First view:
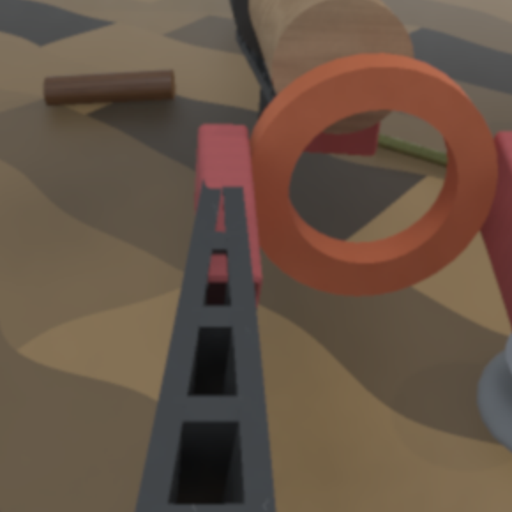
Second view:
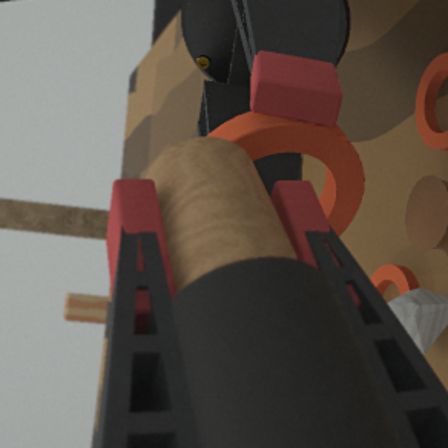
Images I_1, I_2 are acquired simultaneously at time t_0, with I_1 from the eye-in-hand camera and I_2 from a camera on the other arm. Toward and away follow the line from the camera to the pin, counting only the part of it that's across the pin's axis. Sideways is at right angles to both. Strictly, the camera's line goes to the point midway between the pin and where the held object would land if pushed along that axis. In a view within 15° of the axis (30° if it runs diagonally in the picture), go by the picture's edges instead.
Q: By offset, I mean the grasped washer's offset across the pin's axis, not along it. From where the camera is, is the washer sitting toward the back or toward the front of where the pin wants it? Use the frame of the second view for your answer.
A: back
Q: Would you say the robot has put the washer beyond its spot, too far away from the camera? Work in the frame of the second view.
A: Yes
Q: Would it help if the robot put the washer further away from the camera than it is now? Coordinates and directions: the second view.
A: No
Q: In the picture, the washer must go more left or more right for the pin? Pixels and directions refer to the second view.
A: More left
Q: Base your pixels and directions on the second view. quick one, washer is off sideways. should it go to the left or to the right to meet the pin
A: to the left
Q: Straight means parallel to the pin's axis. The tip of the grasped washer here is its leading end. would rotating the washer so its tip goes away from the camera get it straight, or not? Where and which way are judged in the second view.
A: no
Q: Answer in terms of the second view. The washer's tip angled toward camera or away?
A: away
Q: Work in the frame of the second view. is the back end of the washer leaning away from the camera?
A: no
